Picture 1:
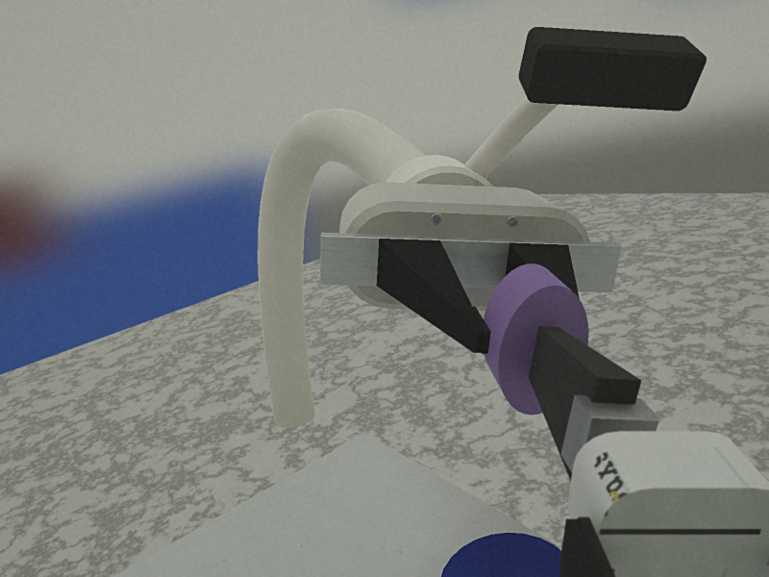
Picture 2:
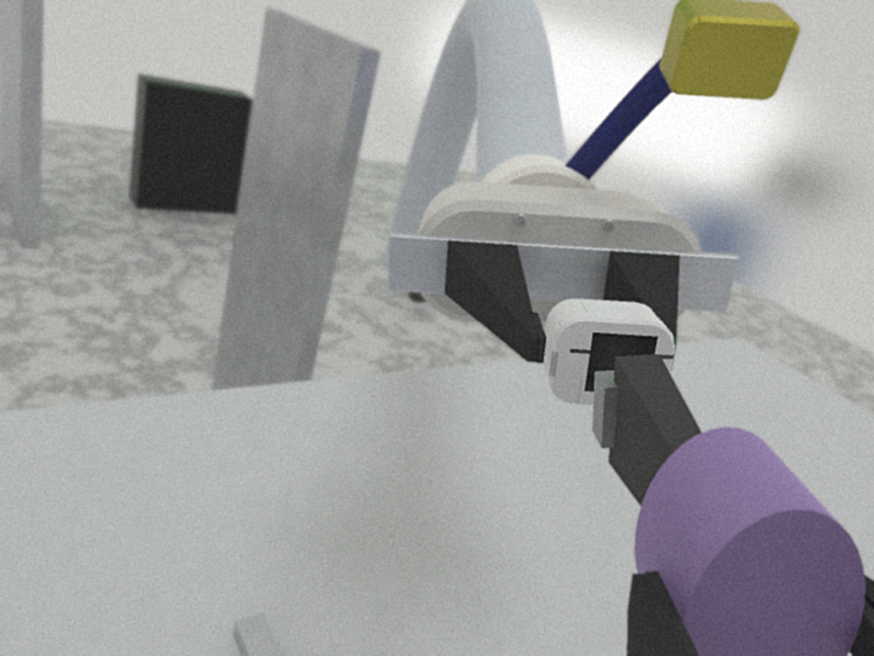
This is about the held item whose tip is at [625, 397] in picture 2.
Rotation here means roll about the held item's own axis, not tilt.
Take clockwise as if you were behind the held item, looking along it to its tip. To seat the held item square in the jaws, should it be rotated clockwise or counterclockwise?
clockwise
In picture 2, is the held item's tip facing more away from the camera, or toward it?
away
